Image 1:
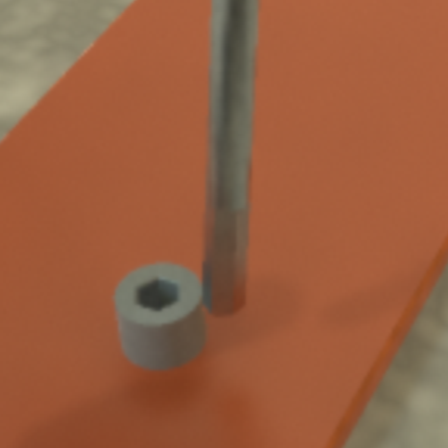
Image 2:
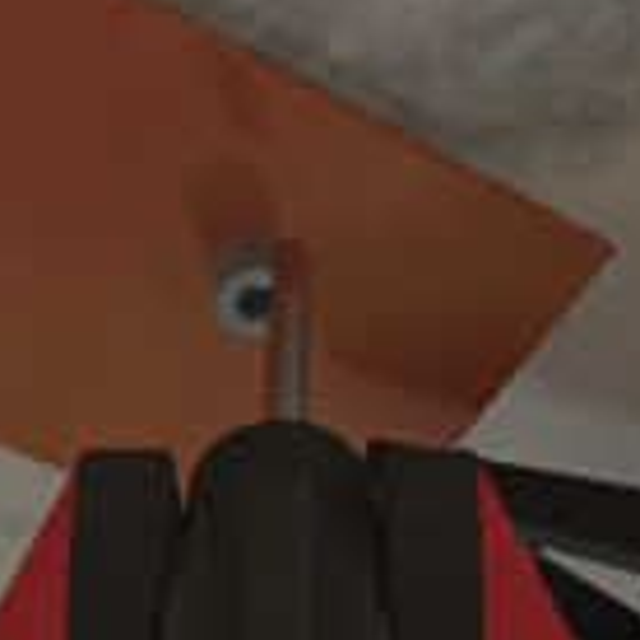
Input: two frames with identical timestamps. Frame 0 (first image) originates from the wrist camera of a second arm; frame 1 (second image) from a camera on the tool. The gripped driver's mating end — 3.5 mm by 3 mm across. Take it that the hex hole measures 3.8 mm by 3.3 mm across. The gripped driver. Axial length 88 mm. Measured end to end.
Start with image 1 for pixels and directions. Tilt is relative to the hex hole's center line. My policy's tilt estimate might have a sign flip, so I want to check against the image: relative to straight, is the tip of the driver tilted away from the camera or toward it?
The tip is tilted toward the camera.
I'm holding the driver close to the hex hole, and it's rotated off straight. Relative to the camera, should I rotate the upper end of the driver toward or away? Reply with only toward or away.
toward
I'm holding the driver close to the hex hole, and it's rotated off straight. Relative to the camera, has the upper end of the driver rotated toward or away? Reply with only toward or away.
away
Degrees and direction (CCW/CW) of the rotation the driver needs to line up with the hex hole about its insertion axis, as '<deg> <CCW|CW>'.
23 CW
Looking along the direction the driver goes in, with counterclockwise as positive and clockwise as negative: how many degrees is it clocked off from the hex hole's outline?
23°
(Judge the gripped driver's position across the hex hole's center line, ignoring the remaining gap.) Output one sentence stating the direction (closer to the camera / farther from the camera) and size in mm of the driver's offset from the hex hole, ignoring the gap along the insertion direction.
The driver is 3 mm closer to the camera.
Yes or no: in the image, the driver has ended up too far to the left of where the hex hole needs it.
No
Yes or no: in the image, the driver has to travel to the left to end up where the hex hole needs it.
Yes
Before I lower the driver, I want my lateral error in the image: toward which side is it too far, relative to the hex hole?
The right.
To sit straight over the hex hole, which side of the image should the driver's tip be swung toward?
Right
